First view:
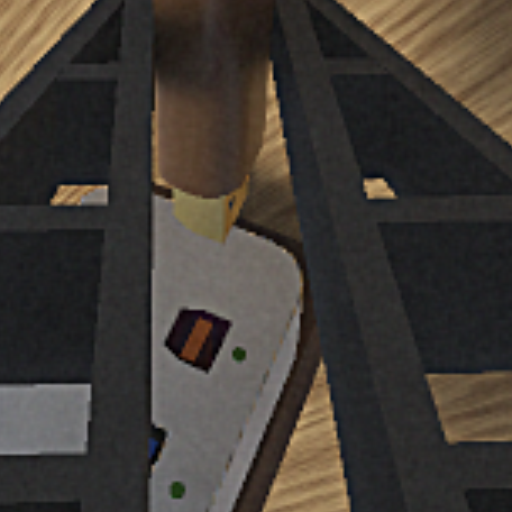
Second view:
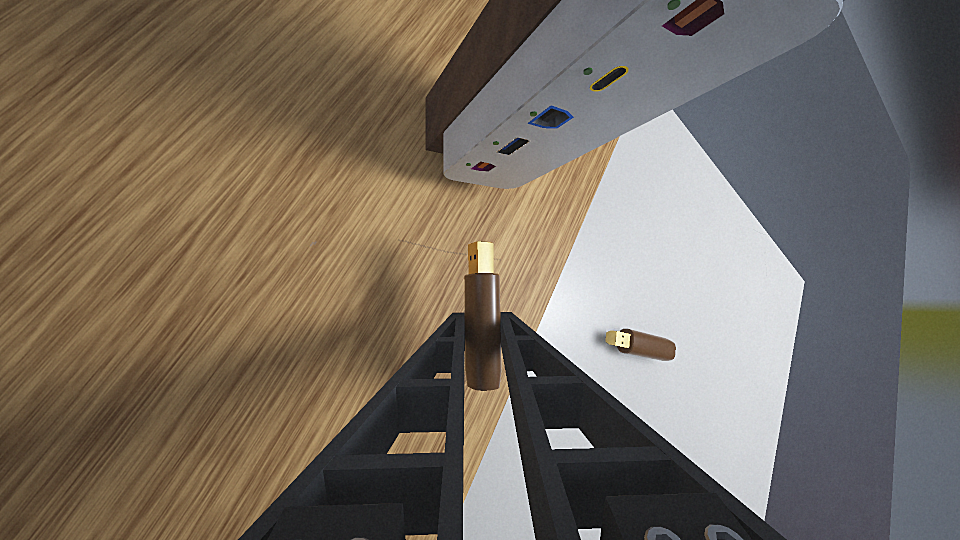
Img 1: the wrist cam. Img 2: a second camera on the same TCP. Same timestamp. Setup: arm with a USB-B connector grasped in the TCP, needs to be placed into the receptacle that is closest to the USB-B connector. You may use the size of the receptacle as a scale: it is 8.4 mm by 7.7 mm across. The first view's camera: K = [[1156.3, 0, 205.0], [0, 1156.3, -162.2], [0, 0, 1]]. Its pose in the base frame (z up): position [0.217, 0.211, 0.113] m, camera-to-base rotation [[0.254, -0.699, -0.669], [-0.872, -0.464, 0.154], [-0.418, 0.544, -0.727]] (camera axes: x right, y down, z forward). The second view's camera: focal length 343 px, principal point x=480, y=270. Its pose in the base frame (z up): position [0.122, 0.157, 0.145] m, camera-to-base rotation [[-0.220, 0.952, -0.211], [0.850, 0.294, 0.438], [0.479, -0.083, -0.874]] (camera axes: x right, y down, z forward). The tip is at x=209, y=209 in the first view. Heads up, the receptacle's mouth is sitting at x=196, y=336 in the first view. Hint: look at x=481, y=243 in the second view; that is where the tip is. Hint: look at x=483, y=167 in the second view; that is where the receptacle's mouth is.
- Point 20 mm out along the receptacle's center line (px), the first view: x=197, y=255
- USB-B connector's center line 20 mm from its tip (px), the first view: x=211, y=106
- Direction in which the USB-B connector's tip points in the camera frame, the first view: [-0.01, 0.80, 0.60]
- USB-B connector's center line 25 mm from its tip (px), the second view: x=482, y=309
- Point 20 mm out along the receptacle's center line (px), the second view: x=484, y=217
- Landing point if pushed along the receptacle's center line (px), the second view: x=480, y=167
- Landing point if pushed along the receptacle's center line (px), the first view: x=205, y=335
